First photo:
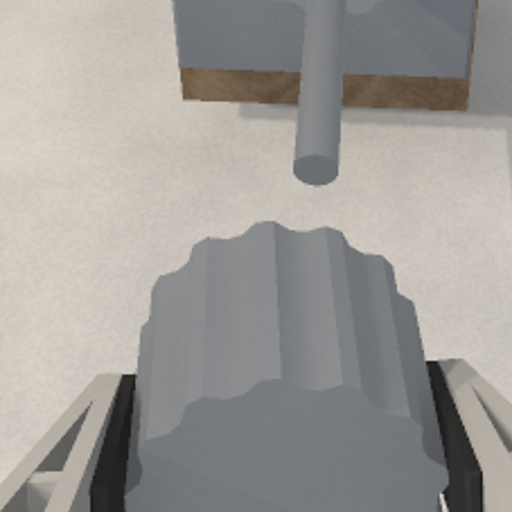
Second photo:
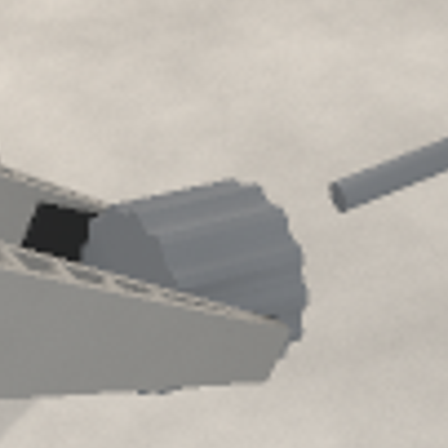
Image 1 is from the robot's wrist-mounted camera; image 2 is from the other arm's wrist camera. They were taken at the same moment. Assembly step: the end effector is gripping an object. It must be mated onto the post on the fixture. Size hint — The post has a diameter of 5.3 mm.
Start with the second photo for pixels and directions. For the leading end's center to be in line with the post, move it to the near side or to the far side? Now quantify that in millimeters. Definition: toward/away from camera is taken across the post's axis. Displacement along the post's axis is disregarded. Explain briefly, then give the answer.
The second photo: leading end at [251, 270], post at [337, 197]
The first photo: leading end at [279, 334], post at [315, 170]
Let g be the gap along the axis, d the offset away from the second photo's camera, and s the offset downward in the second photo
s ≈ 5.8 mm
In the second photo it looks 17.9 mm out along the axis: 0.92 g + 0.4 d = 17.9
In the first photo it looks -2.9 mm across the axis (right is positive): -0.74 d + 0.68 s = -2.9
Solving: g = 15.4 mm, d = 9.2 mm
So: Near side, 9.2 mm

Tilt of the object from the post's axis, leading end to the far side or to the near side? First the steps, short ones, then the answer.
If it were straight, the object would be seen about 70° from end-on
It's seen about 57° from end-on
Its rear end leans 70 - 57 = 13° to the near side, so its leading end points to the far side
So: Far side

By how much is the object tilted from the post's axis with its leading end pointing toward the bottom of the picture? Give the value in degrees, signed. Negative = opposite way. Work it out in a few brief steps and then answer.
Leading end at [251, 270]
10 mm back along its center line: [201, 283]
If it were straight, that would be at [198, 291]
The difference has a component of 7.1 px toward the top of the picture
At about 6.1 px/mm, that's 7.1 / 6.1 = 1.2 mm
Its rear end leans asin(1.2 / 10) = 7° that way, so its leading end points toward the bottom of the picture
So: +7
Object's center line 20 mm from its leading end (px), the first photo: [286, 472]
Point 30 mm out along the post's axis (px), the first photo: [300, 399]
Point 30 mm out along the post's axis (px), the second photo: [176, 262]
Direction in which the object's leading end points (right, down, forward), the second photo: [0.78, -0.21, 0.59]
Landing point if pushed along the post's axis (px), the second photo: [330, 237]
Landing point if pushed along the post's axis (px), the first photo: [288, 226]

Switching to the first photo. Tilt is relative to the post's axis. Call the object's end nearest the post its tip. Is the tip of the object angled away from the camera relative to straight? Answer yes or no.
yes

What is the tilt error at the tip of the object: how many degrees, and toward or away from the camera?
14° away from the camera
